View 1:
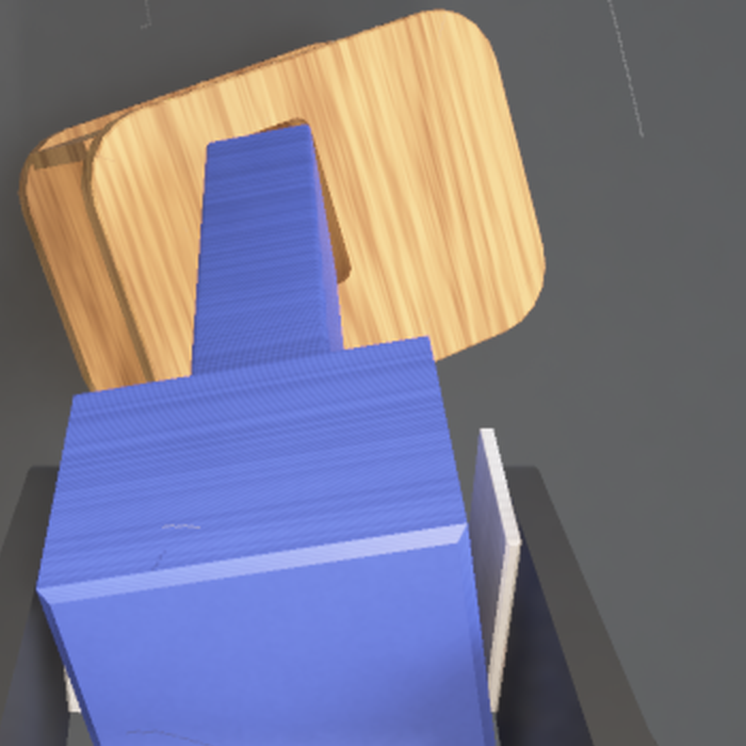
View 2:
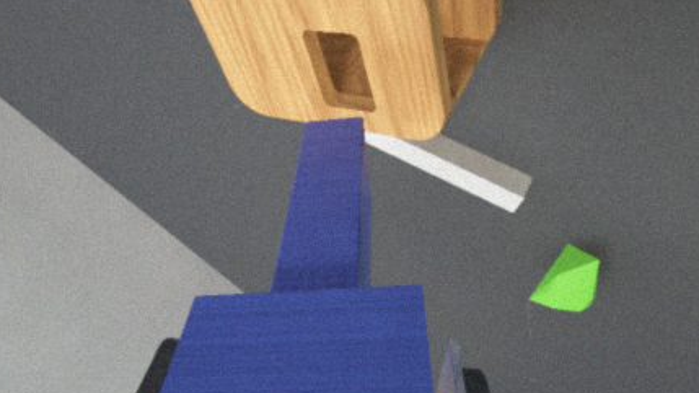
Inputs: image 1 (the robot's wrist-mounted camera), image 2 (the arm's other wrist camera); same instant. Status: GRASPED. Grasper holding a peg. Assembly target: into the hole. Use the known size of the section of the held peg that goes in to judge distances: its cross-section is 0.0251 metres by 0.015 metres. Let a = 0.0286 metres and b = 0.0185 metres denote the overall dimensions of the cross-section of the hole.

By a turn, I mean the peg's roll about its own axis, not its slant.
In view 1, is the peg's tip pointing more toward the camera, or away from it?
away

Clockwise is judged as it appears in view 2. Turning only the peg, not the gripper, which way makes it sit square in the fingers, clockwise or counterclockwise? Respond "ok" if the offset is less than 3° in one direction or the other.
clockwise

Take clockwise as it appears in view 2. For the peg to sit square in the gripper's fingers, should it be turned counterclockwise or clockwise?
clockwise

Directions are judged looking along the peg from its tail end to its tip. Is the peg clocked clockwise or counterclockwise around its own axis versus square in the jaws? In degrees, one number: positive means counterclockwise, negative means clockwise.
11

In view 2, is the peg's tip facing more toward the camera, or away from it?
away
